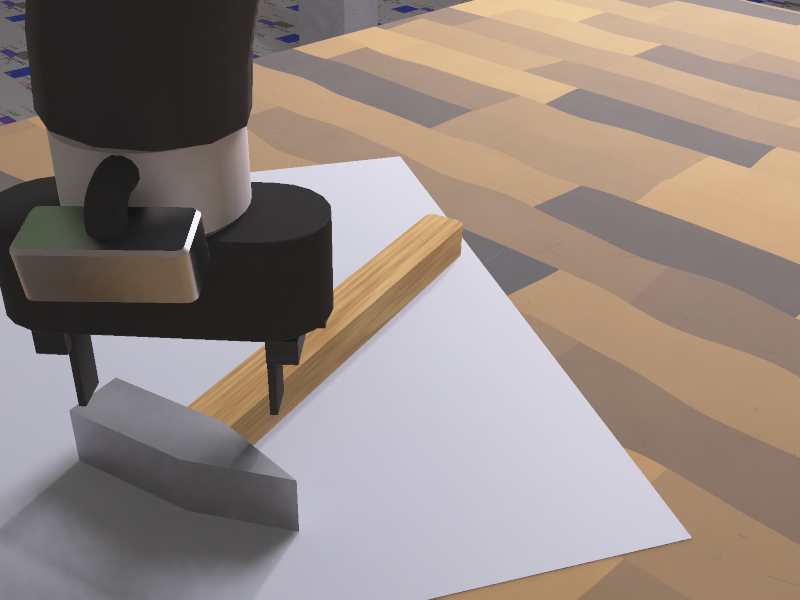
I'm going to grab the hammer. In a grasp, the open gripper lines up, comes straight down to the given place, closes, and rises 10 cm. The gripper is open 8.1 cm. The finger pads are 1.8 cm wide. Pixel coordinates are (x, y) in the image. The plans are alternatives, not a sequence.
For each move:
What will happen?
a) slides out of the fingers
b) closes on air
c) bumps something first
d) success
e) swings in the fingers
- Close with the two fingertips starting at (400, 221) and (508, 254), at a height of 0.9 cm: e
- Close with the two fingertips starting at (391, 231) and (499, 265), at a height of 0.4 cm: e
